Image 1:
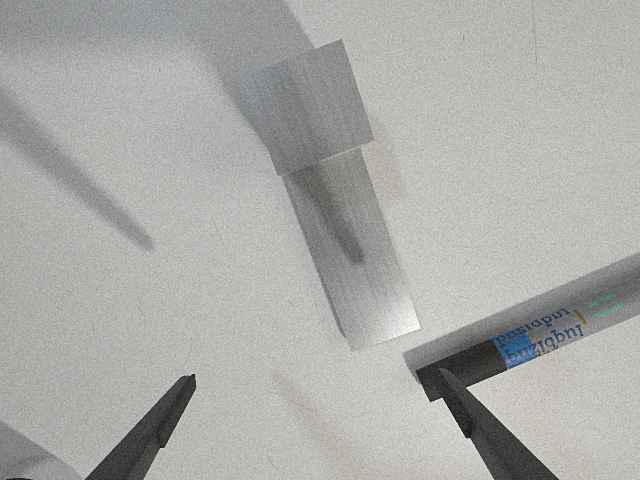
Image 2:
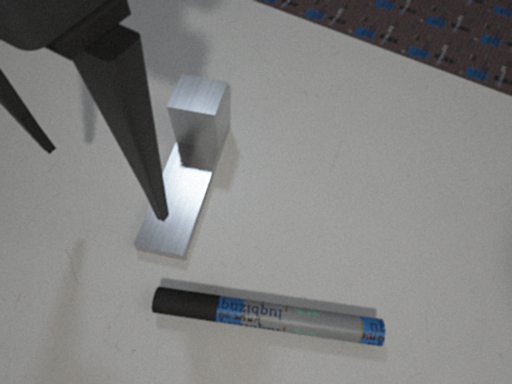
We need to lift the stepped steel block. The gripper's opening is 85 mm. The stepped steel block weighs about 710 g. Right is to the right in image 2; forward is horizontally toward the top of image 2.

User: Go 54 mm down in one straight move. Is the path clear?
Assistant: No
